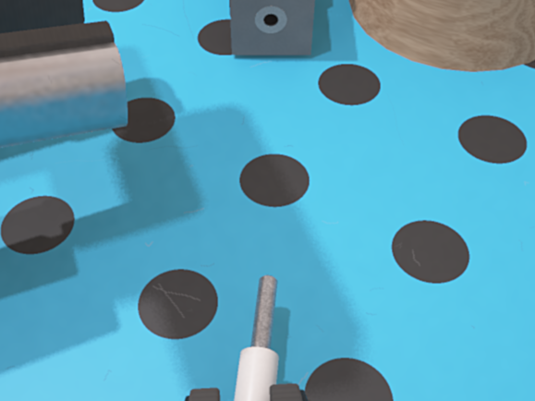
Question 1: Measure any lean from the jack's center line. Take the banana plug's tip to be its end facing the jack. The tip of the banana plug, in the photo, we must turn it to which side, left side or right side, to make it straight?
left
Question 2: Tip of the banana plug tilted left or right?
Right
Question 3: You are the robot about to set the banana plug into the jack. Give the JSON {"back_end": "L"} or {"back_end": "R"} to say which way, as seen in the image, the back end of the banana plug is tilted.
{"back_end": "L"}
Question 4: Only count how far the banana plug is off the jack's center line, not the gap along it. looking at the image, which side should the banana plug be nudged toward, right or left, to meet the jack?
right
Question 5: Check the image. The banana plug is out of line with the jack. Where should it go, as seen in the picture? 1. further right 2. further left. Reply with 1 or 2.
1
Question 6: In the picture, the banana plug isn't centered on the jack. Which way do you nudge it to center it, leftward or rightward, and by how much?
Rightward, 0.7 mm
